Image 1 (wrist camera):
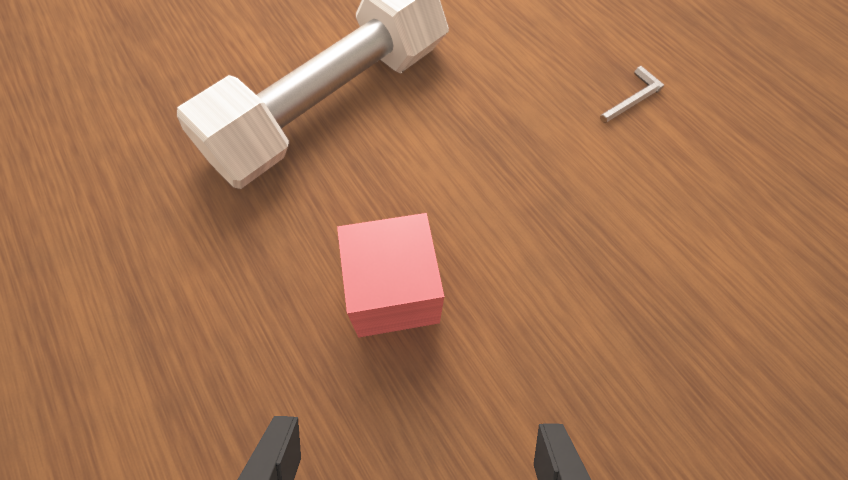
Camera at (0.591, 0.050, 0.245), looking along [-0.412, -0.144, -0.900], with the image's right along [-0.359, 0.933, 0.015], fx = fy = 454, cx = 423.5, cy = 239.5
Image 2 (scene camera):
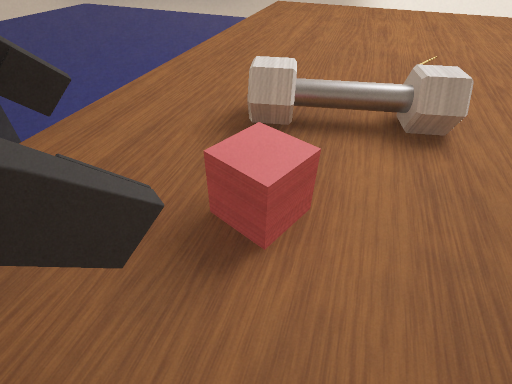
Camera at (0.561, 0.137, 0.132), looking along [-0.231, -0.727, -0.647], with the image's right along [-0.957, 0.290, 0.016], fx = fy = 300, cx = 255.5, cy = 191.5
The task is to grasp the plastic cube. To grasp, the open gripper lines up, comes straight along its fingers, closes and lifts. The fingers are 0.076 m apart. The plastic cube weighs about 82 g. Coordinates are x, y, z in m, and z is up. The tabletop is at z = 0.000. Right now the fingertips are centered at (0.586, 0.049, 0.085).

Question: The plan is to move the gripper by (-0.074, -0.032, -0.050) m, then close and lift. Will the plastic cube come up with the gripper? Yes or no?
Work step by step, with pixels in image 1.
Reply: Open fingertips: (335, 264) and (488, 269)
Their height above the table: 0.035 m
Way in: clear.
The fingers overlap it by 0.022 m from their tips.
Width at the pads: 0.048 m
Once gripped, the pads press on it about 5° from head-on.
Weight: about 82 g
Center of mass: (391, 277)
The pads can hold that.
Answer: Yes

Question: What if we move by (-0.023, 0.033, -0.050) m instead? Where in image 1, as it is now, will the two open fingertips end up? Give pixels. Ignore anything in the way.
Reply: (421, 419) and (596, 423)
